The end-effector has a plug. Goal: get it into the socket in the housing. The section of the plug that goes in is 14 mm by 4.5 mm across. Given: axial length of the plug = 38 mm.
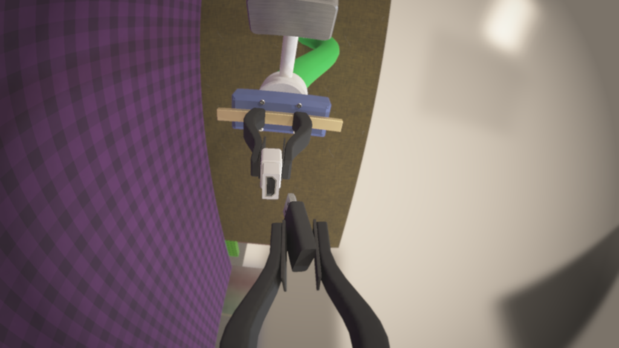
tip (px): (289, 202)
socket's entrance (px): (270, 187)
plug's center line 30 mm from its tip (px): (300, 247)
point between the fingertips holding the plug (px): (299, 229)
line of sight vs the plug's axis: 46°
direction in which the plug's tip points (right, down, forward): [-0.23, -0.61, 0.75]
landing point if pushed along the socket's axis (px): (288, 192)

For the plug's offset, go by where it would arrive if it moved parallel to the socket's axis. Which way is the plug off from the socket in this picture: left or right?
right

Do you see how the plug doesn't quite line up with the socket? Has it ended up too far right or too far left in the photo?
It's ended up too far right.

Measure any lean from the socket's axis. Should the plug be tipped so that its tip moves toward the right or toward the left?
Its tip should move toward the right.

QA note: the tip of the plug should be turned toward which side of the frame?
Right

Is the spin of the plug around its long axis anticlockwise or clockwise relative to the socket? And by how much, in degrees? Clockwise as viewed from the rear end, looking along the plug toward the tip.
clockwise, 8°

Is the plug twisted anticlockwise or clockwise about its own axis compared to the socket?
clockwise

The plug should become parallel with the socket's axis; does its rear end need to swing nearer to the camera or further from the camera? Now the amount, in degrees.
0°

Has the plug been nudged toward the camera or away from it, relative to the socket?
Away from it
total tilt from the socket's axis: 6°
